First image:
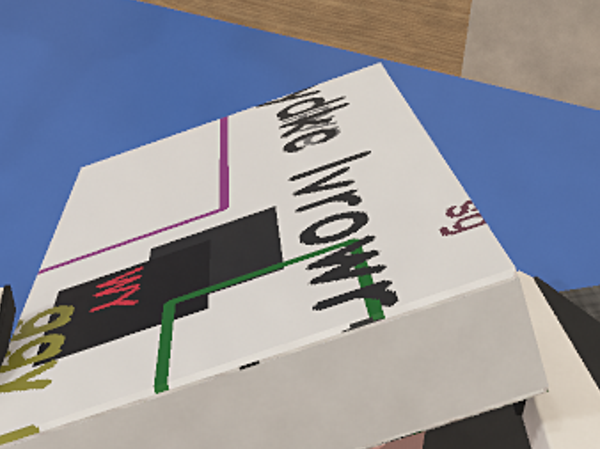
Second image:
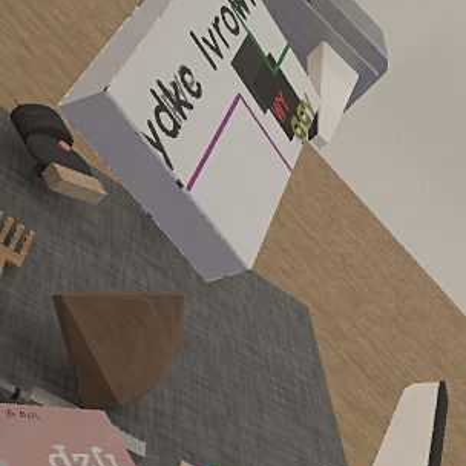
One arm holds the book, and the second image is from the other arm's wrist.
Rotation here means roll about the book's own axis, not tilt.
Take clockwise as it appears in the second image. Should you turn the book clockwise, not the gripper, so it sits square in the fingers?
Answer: No
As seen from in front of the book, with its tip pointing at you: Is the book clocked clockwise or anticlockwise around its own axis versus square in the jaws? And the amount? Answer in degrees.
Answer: 18 degrees clockwise
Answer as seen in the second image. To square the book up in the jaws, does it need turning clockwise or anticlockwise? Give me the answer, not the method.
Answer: Anticlockwise
